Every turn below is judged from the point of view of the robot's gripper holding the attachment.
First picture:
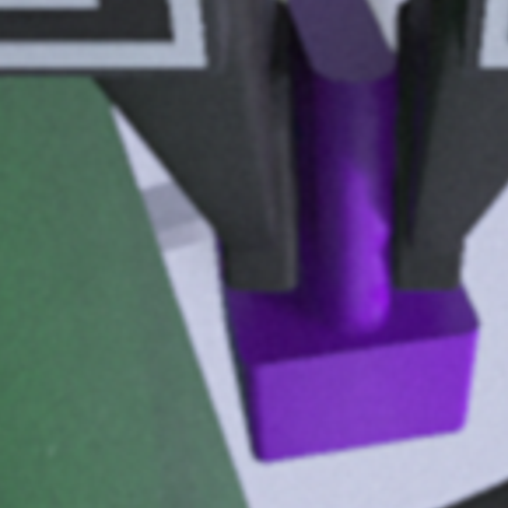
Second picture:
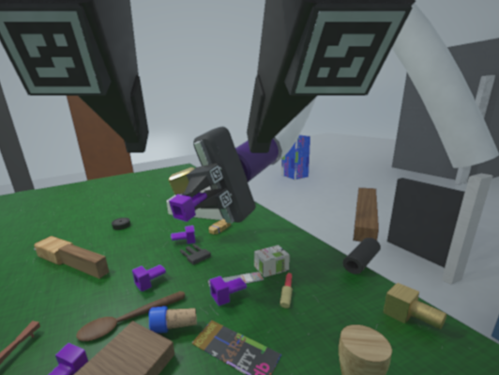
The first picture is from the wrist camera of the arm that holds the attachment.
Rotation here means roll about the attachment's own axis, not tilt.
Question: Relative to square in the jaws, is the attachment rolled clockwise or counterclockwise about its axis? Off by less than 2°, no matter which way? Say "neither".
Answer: Counterclockwise
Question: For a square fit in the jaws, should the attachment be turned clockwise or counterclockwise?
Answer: Clockwise
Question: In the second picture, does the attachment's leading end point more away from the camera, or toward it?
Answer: Toward
